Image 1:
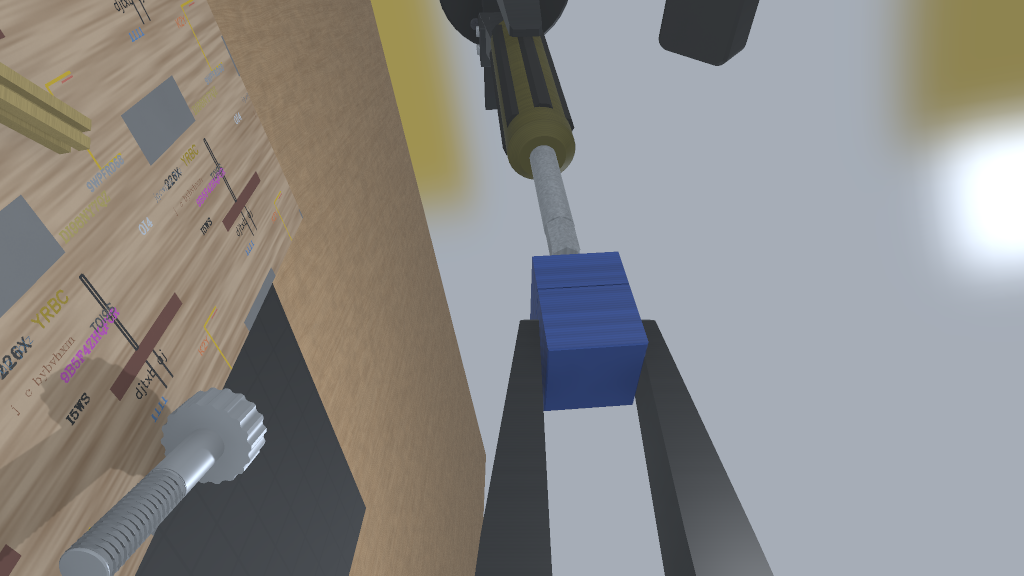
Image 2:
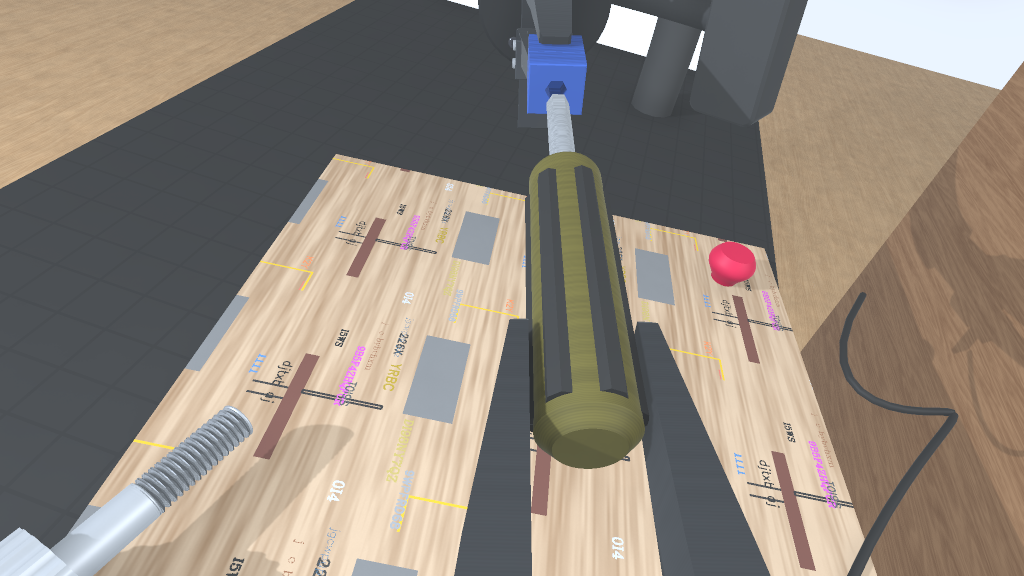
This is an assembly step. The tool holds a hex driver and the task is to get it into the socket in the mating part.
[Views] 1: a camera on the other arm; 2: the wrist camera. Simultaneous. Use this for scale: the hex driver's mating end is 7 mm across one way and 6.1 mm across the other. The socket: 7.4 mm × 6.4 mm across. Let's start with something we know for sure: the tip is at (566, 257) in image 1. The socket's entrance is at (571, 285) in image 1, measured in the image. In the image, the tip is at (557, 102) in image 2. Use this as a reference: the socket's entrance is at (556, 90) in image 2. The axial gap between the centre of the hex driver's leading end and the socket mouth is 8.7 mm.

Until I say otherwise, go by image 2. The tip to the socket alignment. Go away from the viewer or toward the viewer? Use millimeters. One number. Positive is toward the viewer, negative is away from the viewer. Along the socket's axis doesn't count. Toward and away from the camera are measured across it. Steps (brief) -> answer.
Image 2: tip at (557, 102), socket at (556, 90)
Image 1: tip at (566, 257), socket at (571, 285)
Let g be the gap along the axis, d the offset away from image 2's camera, and s the offset to the right in image 2
s ≈ 0.1 mm
In image 2 it looks 3.7 mm out along the axis: 0.44 g + 0.9 d = 3.7
In image 1 it looks 6.2 mm out along the axis: 0.71 g + 0.27 d + 0.65 s = 6.2
Solving: g = 8.7 mm, d = -0.1 mm
So: -0.1
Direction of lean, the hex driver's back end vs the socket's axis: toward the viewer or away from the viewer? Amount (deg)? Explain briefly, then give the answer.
If it were straight, the hex driver would be seen about 27° from end-on
It's seen about 27° from end-on
Its back end leans 27 - 27 = 0°
So: 0 deg
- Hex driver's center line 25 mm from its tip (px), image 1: (550, 190)
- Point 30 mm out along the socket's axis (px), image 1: (552, 200)
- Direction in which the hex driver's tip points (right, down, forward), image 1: [0.08, 0.69, -0.72]
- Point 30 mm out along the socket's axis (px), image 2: (560, 138)
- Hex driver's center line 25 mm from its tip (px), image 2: (561, 145)
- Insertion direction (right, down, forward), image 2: [0.01, -0.70, 0.72]
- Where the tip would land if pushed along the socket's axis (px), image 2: (556, 90)
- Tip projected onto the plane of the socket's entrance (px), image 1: (572, 285)
